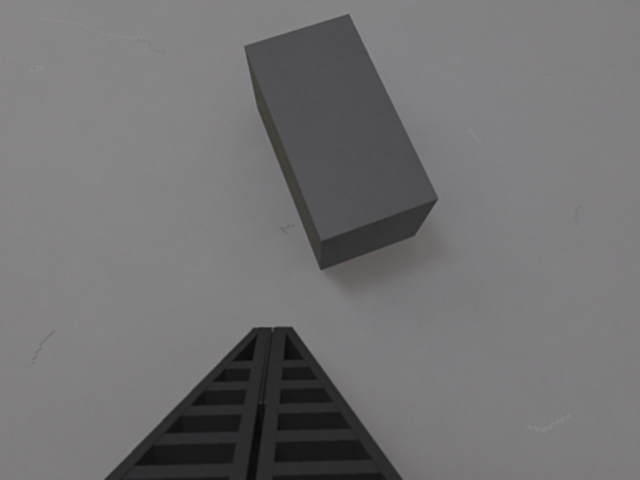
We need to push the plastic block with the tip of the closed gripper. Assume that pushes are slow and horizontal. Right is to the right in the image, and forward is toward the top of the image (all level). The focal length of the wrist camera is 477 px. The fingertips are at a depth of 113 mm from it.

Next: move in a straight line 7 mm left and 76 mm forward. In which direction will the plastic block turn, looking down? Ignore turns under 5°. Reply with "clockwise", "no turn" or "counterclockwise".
clockwise

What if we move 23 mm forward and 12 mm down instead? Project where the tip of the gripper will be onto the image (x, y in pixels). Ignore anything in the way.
(280, 267)
